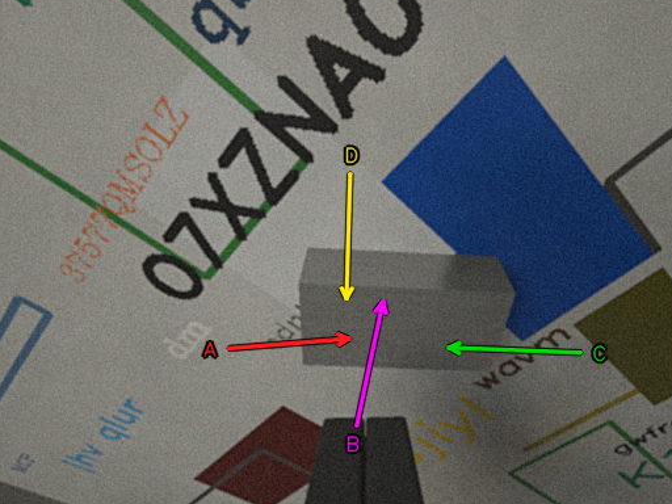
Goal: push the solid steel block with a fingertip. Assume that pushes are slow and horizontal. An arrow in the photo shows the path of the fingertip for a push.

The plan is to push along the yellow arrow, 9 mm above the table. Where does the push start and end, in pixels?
From [350, 173] to [346, 298]

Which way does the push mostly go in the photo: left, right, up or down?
down

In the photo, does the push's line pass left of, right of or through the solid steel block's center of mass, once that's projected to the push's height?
Left of it

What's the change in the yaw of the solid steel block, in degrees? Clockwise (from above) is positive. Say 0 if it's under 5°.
-28
